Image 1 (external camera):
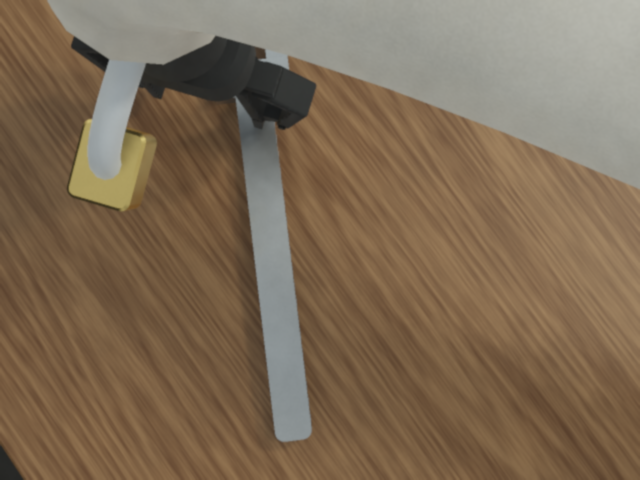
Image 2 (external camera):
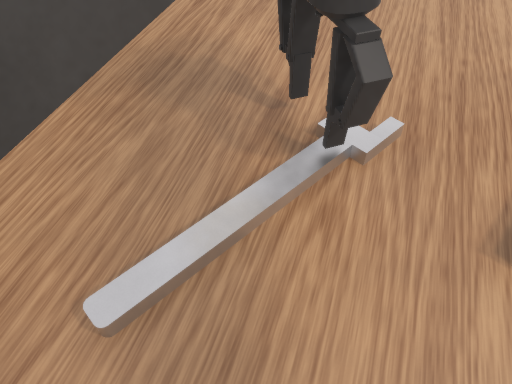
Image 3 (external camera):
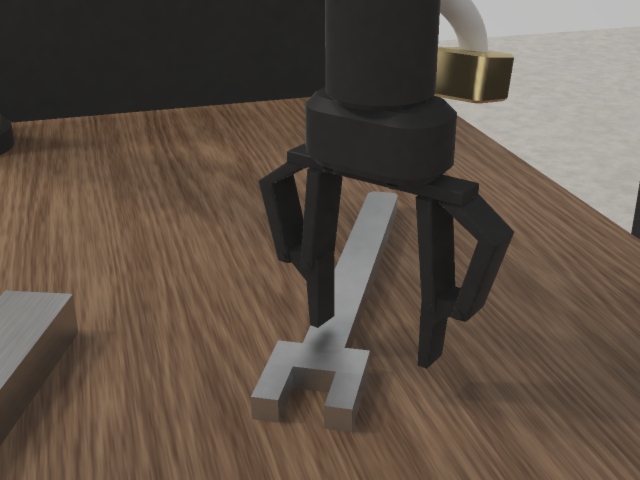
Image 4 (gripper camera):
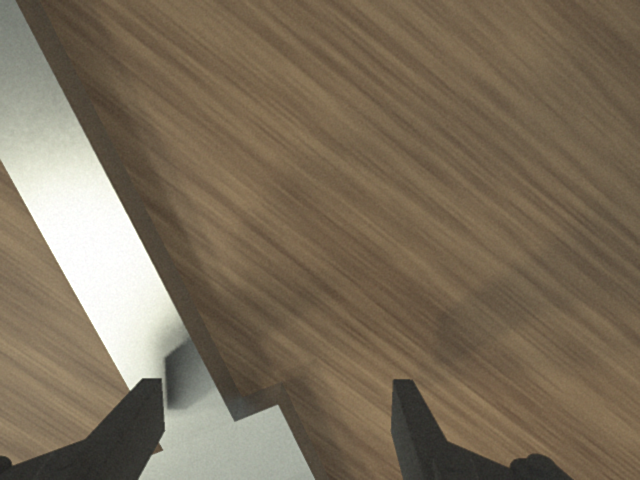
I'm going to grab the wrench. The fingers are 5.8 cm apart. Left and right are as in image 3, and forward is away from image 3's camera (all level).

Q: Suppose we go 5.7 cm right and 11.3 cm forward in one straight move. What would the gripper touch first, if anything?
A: Nothing
